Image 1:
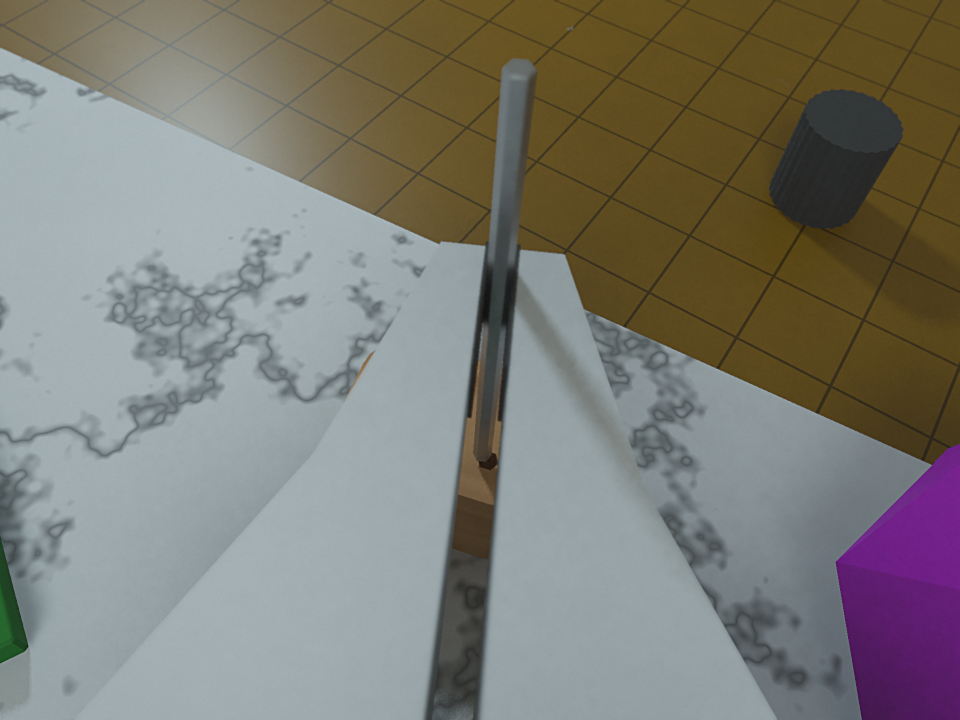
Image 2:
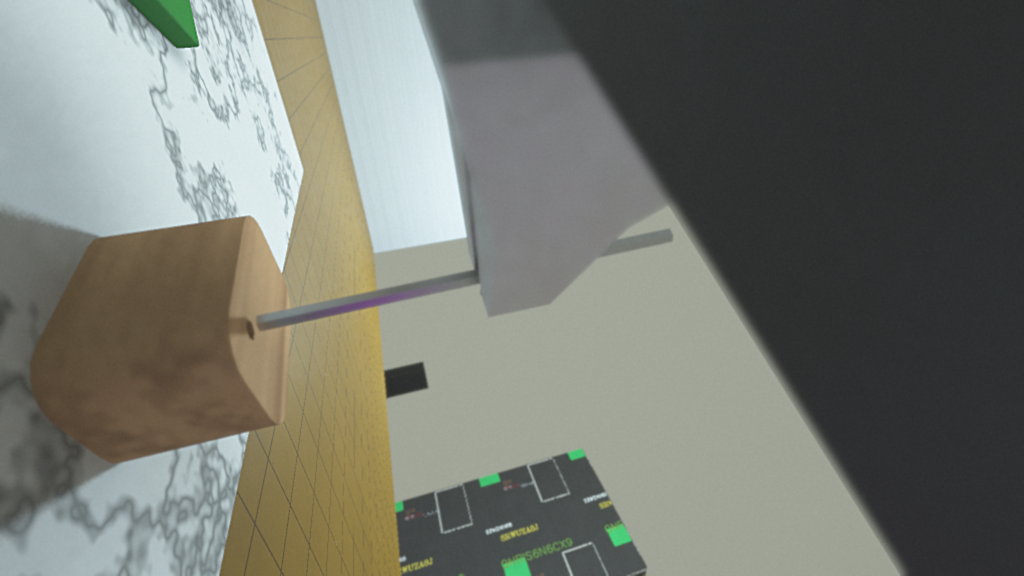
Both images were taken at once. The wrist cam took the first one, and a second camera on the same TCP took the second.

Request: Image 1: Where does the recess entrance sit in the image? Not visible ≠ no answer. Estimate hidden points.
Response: (487, 460)
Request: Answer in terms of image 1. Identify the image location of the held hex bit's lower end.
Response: (482, 454)
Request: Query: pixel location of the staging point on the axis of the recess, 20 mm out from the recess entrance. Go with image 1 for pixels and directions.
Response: (494, 404)
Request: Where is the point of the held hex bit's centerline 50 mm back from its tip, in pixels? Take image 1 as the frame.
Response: (498, 288)
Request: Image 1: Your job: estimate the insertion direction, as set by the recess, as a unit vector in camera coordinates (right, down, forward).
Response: [-0.04, 0.56, 0.82]
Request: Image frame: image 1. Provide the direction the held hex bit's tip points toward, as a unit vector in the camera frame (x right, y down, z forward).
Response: [-0.04, 0.54, 0.84]
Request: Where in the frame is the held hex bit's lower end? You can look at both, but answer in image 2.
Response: (259, 323)
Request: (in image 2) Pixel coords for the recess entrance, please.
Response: (250, 329)
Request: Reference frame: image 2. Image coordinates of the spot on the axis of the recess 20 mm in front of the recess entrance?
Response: (363, 307)
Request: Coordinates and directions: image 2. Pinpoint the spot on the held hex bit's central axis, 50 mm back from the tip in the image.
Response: (518, 267)
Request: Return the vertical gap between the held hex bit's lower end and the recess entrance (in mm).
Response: 1.4 mm
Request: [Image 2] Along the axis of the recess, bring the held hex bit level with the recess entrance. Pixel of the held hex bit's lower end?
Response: (251, 325)
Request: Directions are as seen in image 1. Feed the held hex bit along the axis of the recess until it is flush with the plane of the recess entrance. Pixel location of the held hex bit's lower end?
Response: (481, 458)
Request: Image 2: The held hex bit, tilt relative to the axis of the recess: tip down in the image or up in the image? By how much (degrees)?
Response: Down, 1.1°
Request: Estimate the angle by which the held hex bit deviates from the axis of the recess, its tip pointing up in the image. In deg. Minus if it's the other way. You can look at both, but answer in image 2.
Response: -1.1
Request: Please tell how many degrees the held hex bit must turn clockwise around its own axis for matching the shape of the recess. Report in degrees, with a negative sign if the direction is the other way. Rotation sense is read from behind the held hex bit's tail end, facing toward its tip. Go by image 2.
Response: 12.3
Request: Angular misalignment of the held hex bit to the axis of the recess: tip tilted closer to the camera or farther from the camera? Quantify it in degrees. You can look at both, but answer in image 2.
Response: Farther, 1.1°
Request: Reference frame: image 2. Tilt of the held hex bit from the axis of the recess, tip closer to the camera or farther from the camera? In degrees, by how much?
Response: Farther, 1.1°
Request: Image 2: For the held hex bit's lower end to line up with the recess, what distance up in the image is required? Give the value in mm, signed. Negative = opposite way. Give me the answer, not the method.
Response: -0.8
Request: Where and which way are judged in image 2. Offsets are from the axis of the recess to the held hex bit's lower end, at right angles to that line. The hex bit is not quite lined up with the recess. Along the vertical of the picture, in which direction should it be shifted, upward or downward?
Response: Downward
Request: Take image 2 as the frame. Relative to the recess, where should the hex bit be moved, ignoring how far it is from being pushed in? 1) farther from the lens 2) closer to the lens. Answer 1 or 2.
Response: 2
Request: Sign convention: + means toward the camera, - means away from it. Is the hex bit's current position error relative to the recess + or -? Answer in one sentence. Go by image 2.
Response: The error is -.
